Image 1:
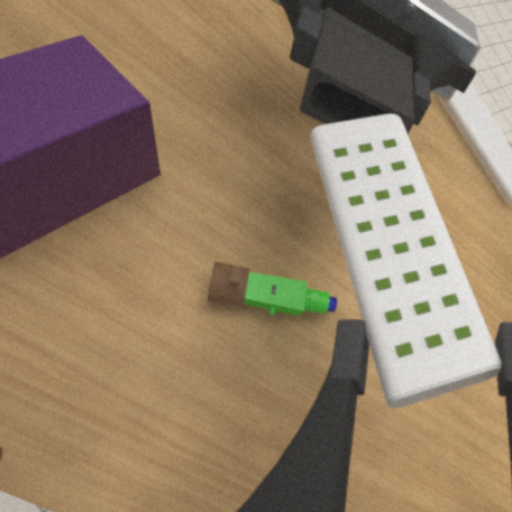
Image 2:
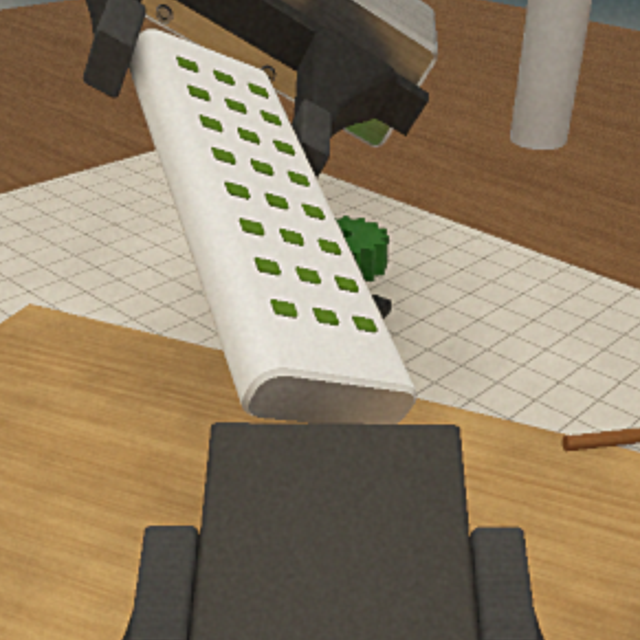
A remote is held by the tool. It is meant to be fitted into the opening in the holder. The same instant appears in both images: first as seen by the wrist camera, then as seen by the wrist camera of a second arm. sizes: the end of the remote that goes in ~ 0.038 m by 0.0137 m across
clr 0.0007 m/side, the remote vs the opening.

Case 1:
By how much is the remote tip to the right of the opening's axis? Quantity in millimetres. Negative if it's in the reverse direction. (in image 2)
-0.2
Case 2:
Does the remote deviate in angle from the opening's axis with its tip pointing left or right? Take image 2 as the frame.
right
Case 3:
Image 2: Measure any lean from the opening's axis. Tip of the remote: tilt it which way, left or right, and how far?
18° to the left
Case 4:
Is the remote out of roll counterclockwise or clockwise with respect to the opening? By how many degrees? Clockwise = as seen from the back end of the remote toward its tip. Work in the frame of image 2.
counterclockwise, 29 deg
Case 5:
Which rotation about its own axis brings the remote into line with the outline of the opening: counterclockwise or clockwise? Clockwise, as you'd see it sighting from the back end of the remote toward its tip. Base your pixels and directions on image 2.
clockwise
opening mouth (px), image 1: [358, 116]
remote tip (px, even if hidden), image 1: [357, 132]
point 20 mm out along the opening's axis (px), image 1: [355, 144]
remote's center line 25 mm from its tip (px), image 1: [372, 177]
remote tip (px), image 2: [335, 404]
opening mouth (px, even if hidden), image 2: [336, 456]
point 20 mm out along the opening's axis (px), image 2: [336, 374]
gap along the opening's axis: 12.1 mm
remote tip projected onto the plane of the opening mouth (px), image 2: [335, 455]
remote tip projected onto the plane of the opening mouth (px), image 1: [358, 116]
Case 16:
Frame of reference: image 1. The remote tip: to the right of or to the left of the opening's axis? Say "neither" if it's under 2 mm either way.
neither
